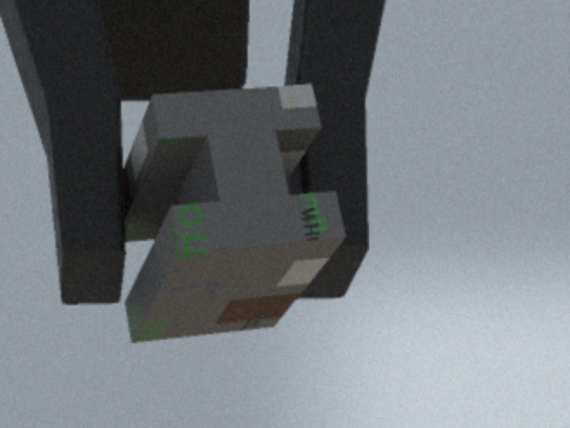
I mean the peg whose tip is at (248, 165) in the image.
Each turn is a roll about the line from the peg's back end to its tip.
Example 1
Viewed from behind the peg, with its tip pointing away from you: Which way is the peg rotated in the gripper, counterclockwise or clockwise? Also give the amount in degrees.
7 degrees clockwise
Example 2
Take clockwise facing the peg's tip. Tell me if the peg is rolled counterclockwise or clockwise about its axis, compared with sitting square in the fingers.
counterclockwise
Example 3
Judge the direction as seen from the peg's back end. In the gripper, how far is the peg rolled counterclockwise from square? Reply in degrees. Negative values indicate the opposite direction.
-7
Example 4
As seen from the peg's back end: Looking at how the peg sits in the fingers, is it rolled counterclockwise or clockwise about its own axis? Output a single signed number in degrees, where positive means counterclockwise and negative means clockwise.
-7
